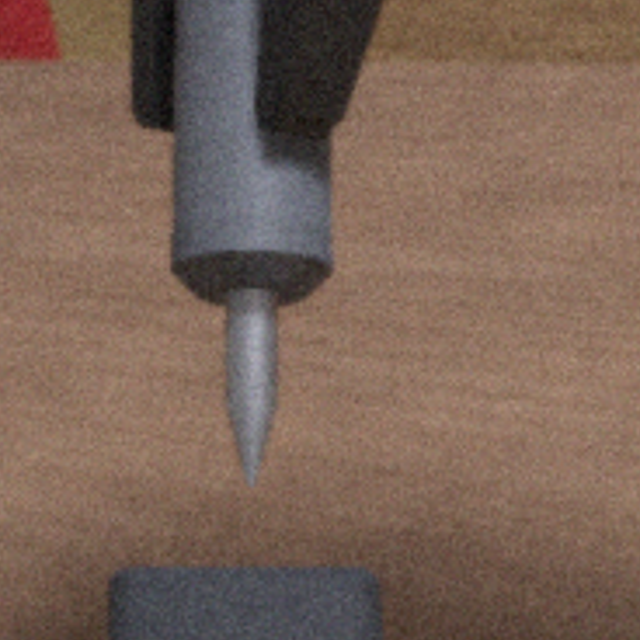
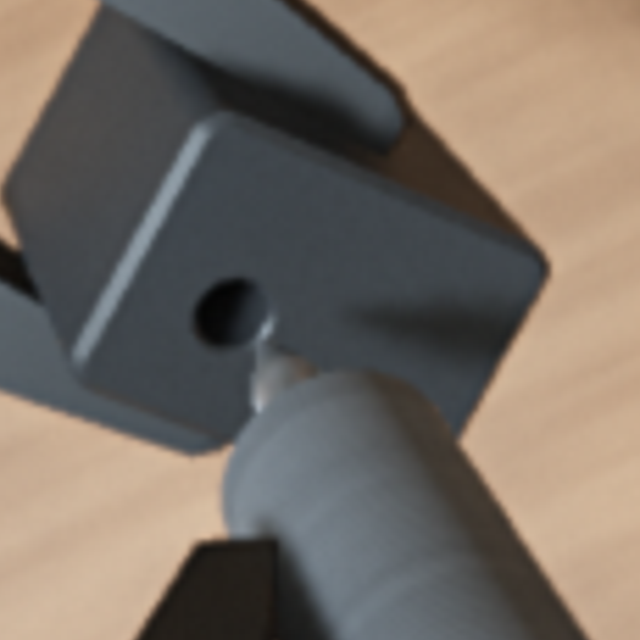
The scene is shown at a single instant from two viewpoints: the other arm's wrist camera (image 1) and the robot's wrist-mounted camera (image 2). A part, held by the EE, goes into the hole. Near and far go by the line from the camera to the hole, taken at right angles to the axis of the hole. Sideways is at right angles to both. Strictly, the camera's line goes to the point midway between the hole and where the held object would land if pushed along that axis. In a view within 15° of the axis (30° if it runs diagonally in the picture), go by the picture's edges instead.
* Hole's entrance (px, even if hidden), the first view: [266, 575]
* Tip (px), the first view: [251, 486]
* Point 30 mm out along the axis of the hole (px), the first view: [260, 206]
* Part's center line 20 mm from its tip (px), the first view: [252, 242]
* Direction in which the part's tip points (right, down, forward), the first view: [-0.01, 0.95, -0.30]
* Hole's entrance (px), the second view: [233, 316]
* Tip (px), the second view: [262, 343]
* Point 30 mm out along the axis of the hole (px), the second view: [368, 548]
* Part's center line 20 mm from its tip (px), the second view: [350, 503]
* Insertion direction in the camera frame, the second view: [-0.34, -0.23, 0.91]
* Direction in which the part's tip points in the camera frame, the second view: [-0.33, -0.24, 0.91]
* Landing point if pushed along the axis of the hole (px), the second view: [235, 298]
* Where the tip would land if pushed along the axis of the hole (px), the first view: [252, 574]
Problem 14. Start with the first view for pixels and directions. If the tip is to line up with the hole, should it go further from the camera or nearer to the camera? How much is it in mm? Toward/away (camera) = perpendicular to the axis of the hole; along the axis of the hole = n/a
1 mm further
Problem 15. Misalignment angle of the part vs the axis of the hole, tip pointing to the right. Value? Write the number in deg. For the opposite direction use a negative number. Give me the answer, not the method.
-1
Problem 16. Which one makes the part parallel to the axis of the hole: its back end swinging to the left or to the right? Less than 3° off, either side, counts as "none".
none
